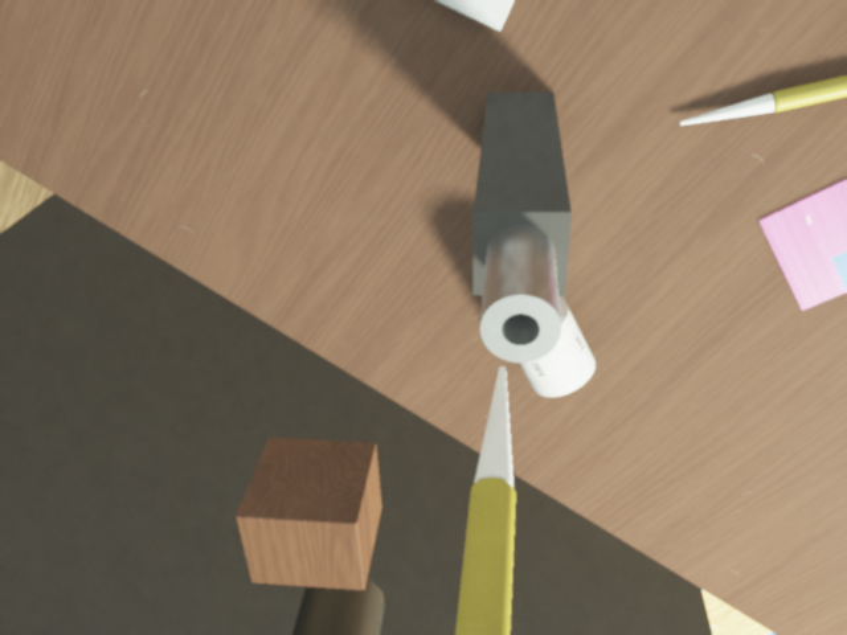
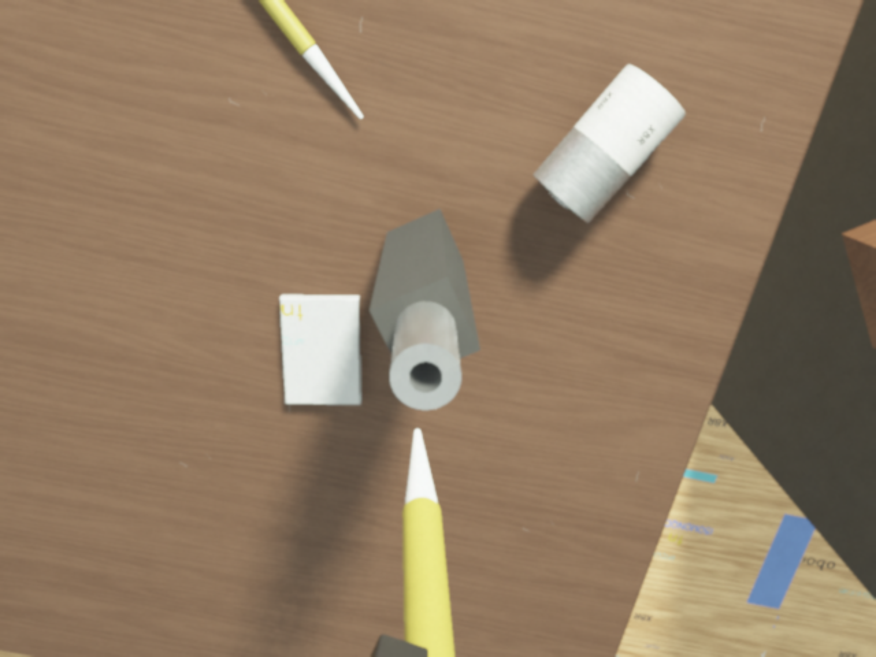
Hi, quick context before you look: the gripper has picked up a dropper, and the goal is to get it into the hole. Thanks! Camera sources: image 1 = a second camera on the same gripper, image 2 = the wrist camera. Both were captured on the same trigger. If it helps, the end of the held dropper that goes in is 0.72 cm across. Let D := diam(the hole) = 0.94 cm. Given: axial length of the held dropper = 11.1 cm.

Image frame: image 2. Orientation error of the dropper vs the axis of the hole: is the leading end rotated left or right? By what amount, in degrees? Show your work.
Leading end at [417, 431]
50 mm back along its center line: [423, 551]
If it were straight, that would be at [414, 548]
The difference has a component of 9.0 px right
At about 5.18 px/mm, that's 9.0 / 5.18 = 1.7 mm
Its rear end leans asin(1.7 / 50) = 2° that way, so its leading end points left
=> Left, 2°

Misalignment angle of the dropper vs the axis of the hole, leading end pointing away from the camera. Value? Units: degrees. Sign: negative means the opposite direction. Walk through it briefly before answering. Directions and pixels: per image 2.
If it were straight, the dropper would be seen about 27° from end-on
It's seen about 27° from end-on
Its rear end leans 27 - 27 = 0°
=> 0

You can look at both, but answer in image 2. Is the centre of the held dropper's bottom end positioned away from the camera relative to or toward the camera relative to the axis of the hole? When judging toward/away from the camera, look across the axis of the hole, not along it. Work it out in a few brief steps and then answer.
Image 2: leading end at [417, 431], hole at [425, 377]
Image 1: leading end at [502, 369], hole at [520, 329]
Let g be the gap along the axis, d the offset away from image 2's camera, and s the offset to the right in image 2
s ≈ -2.1 mm
In image 2 it looks 13.8 mm out along the axis: 0.38 g + 0.92 d + 0.01 s = 13.8
In image 1 it looks 8.6 mm out along the axis: 0.54 g - 0.38 d + 0.75 s = 8.6
Solving: g = 22.8 mm, d = 5.6 mm
=> Away

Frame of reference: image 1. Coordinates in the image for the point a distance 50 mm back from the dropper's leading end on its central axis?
[488, 553]

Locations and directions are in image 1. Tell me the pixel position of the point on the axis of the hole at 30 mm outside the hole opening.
[521, 406]

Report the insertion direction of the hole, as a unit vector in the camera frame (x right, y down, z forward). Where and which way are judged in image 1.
[0.11, -0.53, 0.84]

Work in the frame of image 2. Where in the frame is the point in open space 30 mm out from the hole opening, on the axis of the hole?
[425, 424]

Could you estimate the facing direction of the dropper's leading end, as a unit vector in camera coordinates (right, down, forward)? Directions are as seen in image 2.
[-0.05, -0.34, 0.94]

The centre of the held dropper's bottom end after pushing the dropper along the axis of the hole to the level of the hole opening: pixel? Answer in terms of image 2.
[418, 395]

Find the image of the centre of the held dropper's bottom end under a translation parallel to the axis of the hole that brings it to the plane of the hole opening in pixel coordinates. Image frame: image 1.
[504, 314]
